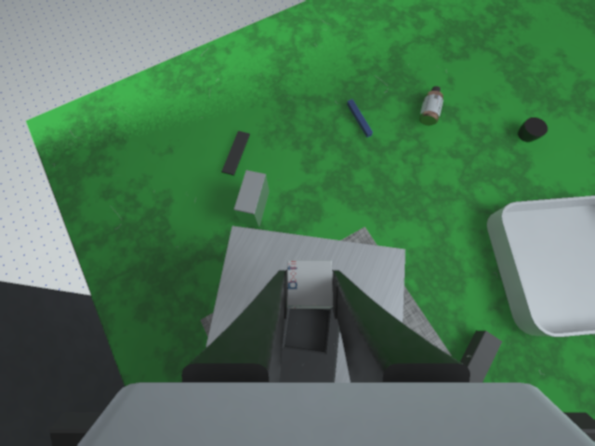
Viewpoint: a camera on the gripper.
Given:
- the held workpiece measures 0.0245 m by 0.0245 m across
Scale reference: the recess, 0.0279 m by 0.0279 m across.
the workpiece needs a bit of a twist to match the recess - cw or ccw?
cw
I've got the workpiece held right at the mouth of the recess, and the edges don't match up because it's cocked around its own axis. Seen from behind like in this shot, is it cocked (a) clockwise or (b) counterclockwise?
b
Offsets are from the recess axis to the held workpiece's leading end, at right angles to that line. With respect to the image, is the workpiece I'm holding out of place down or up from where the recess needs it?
up
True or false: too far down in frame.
False
